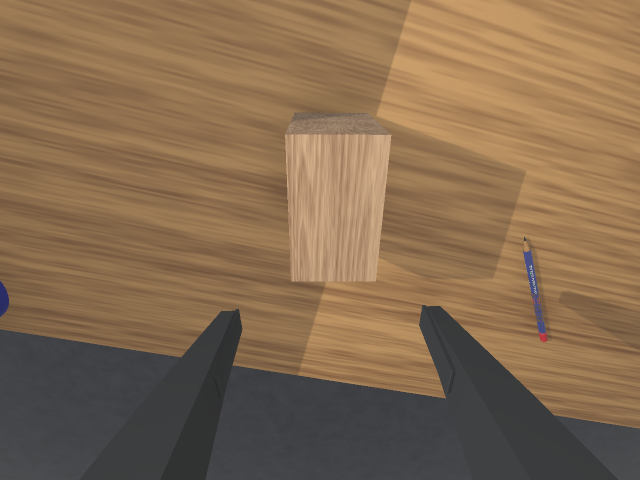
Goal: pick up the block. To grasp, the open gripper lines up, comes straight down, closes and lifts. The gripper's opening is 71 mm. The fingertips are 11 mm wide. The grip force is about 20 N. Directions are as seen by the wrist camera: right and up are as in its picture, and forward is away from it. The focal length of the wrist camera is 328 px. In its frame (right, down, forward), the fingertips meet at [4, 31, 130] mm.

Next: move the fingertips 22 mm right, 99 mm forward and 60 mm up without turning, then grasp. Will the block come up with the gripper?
No

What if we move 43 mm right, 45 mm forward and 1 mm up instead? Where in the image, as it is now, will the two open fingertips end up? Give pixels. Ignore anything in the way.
[342, 297] and [475, 294]

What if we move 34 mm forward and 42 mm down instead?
[257, 387] and [399, 383]

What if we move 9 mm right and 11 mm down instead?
[264, 347] and [443, 343]

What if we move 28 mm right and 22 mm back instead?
[310, 335] and [527, 330]

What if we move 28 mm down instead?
[240, 389] and [420, 385]

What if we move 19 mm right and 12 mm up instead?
[287, 288] and [467, 283]

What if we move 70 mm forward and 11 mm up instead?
[268, 274] and [385, 271]
